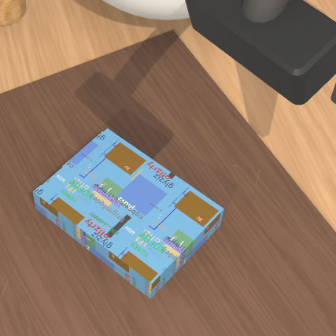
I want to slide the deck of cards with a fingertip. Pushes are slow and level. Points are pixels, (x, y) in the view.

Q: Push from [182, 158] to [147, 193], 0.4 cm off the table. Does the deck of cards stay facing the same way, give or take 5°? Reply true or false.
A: true
